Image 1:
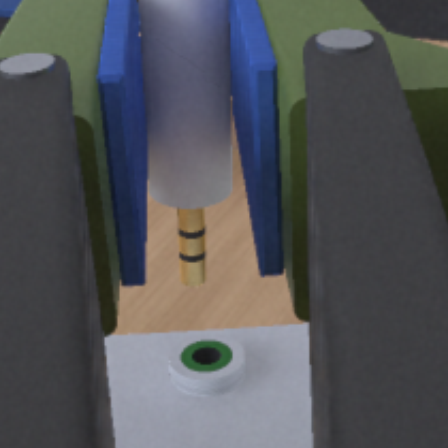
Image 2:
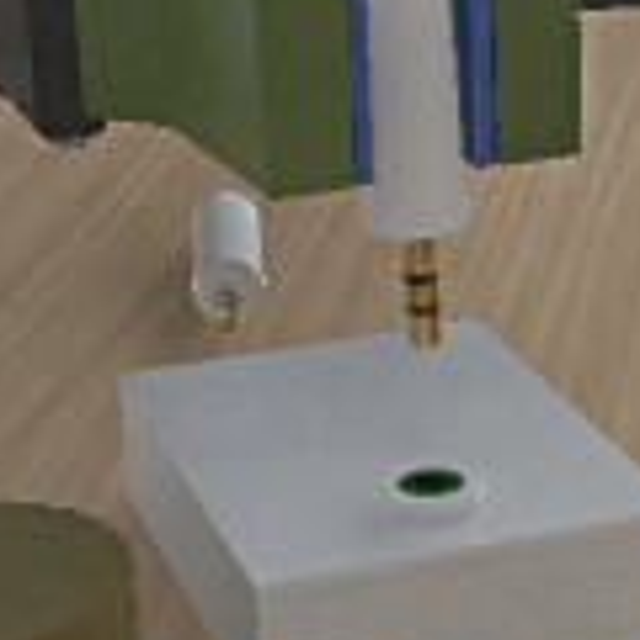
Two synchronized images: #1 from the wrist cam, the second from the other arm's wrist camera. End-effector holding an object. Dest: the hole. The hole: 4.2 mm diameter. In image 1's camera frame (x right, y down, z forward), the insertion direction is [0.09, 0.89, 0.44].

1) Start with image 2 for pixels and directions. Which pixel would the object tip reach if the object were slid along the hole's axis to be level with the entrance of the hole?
[431, 471]
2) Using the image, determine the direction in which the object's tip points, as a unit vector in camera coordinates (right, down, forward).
[0.10, 0.92, 0.38]
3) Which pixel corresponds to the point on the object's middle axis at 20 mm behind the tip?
[411, 167]
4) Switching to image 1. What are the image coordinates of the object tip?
[193, 282]
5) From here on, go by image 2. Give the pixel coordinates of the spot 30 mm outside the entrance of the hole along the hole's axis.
[420, 216]
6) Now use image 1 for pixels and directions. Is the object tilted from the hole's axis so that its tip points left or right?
left
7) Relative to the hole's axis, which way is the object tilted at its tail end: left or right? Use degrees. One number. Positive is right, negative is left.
2.3
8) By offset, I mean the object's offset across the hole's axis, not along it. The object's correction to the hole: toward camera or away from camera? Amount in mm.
Away from camera, 2.7 mm.
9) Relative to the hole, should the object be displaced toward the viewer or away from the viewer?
Away from the viewer
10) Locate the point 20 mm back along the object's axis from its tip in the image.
[189, 145]
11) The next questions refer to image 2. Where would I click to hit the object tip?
[426, 346]
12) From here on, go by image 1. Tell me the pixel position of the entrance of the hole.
[206, 356]
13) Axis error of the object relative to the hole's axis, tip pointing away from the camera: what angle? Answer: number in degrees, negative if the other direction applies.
-0.1
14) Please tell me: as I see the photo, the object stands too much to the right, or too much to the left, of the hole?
Too much to the left
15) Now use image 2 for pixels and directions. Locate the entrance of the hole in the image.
[431, 482]
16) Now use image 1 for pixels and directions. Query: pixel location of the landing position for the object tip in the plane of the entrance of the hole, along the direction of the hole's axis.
[199, 368]
